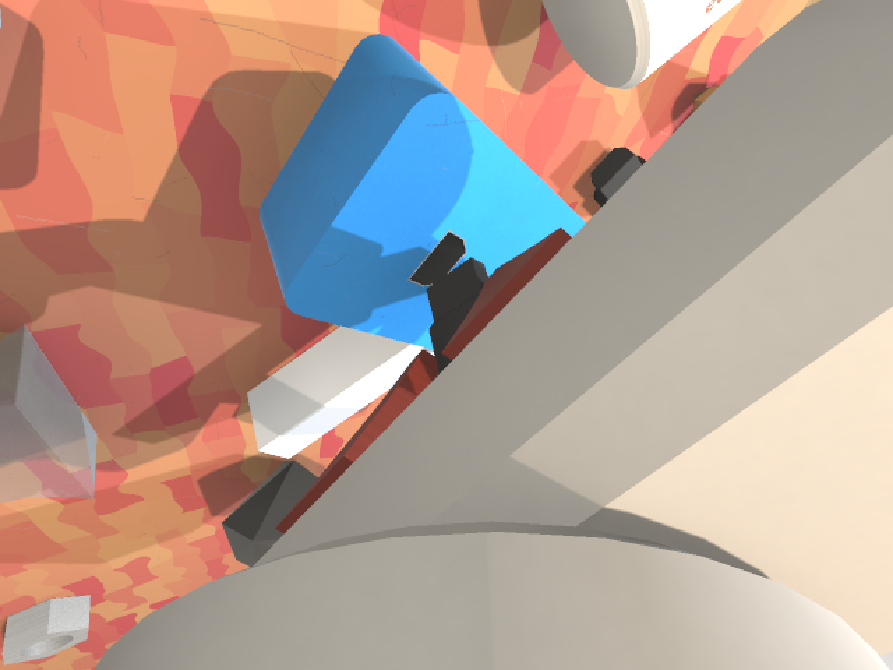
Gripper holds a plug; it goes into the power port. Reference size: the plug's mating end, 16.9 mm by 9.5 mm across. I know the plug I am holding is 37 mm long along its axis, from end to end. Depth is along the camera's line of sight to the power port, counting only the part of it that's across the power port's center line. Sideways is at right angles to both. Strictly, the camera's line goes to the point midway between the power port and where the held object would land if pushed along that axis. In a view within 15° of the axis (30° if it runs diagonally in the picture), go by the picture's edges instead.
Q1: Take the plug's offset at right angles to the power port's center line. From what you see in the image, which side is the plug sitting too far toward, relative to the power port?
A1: The right

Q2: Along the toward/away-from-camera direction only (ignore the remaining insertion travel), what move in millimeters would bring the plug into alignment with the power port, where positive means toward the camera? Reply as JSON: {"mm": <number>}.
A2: {"mm": 4.6}

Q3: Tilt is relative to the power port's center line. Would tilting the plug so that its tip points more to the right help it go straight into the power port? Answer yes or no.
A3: no

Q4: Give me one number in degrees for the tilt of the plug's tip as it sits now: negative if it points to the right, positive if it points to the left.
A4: -15.4°

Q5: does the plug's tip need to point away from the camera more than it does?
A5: yes

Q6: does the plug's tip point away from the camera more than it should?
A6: no

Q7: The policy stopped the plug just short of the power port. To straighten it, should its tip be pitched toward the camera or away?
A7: Its tip should be pitched away from the camera.
